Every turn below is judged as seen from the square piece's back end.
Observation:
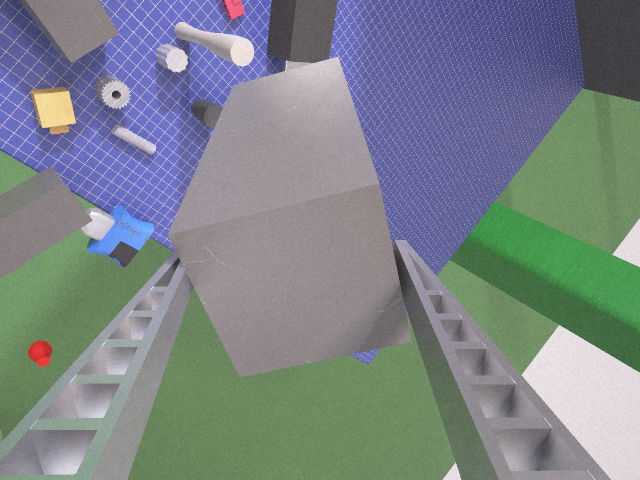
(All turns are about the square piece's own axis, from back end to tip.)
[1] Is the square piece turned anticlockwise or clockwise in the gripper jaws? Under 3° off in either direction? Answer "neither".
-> anticlockwise
